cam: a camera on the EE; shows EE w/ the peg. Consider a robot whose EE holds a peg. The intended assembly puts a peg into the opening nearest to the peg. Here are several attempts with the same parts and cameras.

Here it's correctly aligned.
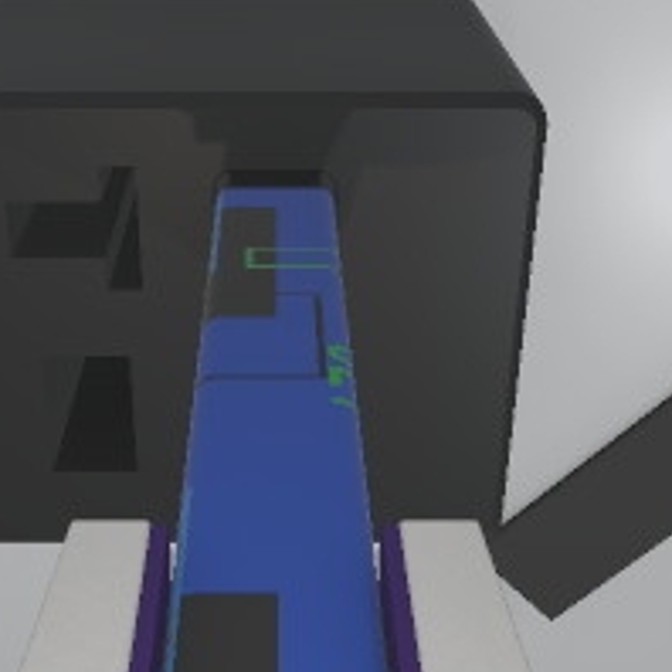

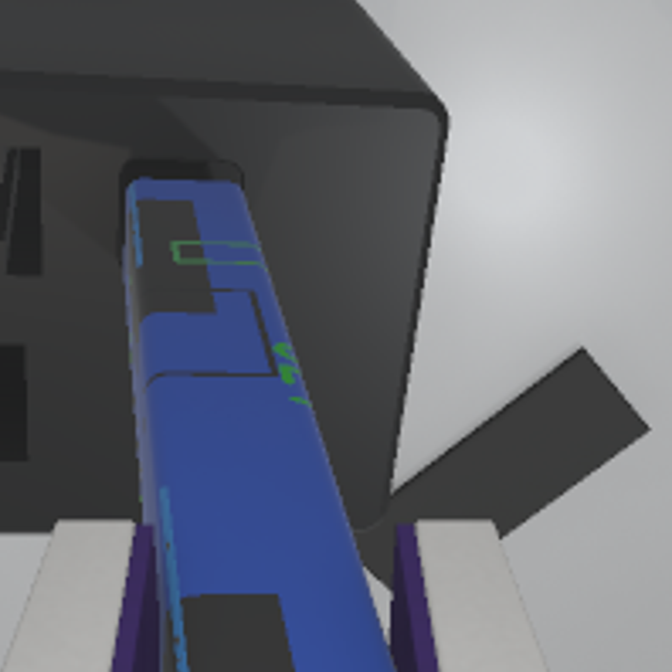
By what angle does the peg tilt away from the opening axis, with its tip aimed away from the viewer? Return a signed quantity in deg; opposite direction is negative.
0
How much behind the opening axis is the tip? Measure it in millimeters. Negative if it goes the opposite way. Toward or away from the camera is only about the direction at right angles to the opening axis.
+0.2
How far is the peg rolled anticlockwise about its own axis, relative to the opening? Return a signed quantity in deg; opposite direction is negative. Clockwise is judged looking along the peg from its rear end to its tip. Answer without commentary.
0
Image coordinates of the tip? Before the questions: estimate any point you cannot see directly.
(182, 233)
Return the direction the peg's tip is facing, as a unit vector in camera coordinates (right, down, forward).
[-0.13, -0.53, 0.84]
